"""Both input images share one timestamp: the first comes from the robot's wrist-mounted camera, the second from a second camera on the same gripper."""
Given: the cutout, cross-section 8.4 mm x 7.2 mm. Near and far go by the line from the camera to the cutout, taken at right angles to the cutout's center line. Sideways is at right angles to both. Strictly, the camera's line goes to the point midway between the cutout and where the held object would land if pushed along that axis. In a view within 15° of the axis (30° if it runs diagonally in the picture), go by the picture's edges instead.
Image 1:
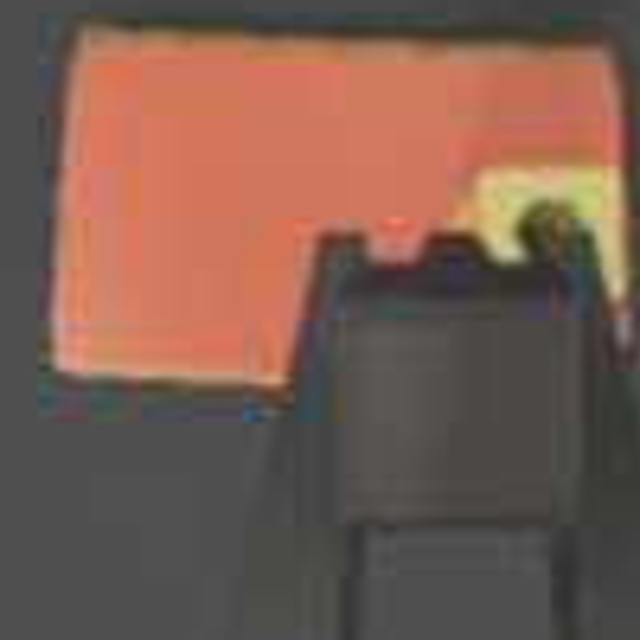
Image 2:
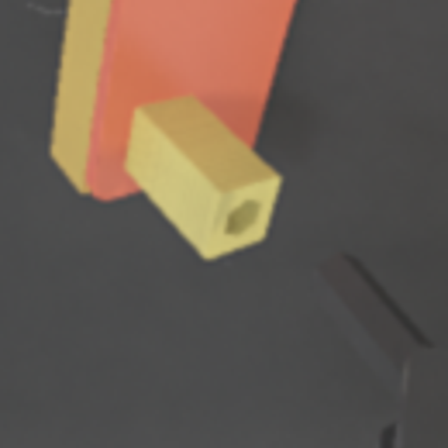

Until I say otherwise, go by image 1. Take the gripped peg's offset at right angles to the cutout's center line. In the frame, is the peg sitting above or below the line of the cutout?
Below
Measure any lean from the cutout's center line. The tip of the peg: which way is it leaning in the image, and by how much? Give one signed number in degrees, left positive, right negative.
-6°
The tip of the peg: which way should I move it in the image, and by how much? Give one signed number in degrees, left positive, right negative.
6°
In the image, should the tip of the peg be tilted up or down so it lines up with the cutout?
down
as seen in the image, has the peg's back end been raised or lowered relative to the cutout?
it's been lowered.
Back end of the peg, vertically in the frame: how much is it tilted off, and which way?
15°, down
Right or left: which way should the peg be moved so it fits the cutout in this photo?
right
